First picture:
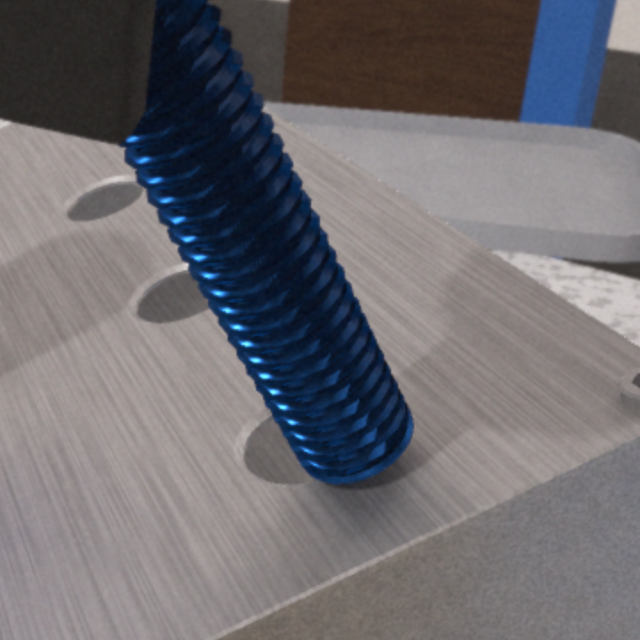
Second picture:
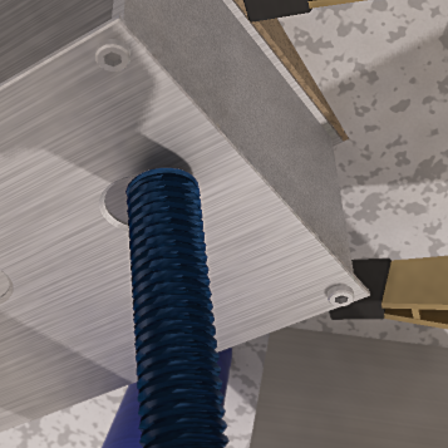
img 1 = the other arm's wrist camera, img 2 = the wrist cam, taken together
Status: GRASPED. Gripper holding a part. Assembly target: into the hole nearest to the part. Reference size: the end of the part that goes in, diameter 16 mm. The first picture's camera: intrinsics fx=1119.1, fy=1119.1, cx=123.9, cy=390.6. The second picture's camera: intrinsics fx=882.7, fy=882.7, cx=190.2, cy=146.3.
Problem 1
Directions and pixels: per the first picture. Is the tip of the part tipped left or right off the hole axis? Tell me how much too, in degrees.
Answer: Right, 10 degrees
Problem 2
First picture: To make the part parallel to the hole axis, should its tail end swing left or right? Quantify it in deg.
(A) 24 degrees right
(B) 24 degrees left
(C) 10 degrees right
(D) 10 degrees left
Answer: C
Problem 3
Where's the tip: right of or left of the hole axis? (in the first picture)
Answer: Right
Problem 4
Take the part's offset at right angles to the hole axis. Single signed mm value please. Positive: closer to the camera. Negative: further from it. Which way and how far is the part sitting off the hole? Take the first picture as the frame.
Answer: 7
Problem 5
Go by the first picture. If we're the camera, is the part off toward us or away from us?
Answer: toward us
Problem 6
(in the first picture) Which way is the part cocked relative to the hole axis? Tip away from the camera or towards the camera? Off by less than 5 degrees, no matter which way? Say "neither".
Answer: neither
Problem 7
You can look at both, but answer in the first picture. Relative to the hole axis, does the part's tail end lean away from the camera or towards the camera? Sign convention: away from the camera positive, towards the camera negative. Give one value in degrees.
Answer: -2
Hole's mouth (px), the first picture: (303, 437)
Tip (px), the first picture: (356, 441)
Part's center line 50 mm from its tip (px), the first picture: (186, 117)
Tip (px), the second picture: (162, 187)
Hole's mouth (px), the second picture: (143, 205)
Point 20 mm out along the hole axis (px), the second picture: (139, 278)
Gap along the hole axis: 0.2 cm
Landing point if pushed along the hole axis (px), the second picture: (162, 179)
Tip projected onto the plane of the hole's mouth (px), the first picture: (360, 455)
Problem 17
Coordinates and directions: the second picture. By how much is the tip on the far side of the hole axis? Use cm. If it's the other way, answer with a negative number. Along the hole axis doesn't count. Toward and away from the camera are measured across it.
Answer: -0.9
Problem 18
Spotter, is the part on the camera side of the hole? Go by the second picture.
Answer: Yes
